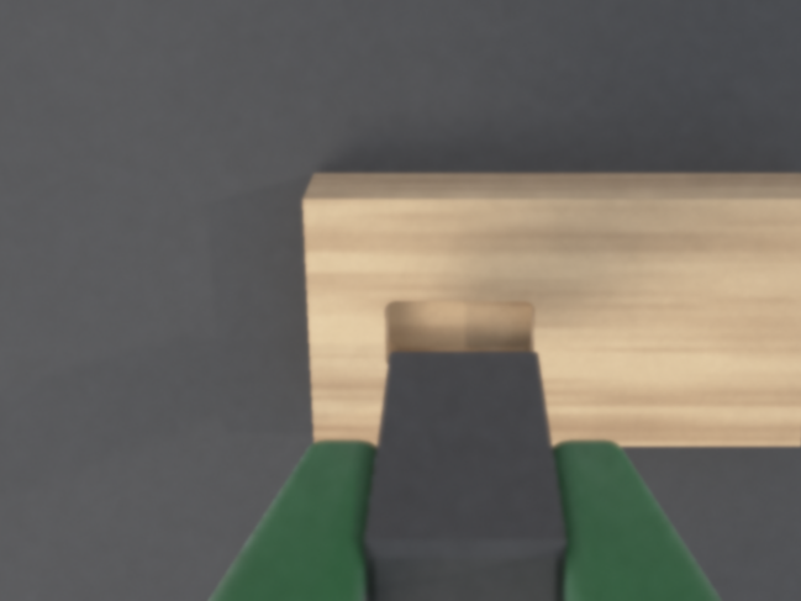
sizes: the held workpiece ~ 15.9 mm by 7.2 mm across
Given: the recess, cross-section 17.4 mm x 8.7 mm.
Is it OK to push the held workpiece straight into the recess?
Yes. It's lined up and straight, so guide it straight in.
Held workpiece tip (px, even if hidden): [463, 377]
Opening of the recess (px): [459, 335]
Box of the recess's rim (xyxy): [384, 301, 535, 369]
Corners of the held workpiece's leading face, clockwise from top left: [394, 352], [533, 351], [532, 402], [395, 403]
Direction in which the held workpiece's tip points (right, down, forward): [0.00, -0.29, 0.96]
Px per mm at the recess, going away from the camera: 7.8
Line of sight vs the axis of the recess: 26 deg
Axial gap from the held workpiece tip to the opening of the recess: 10 mm
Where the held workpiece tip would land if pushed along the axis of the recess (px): [463, 336]
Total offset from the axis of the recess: 0 mm
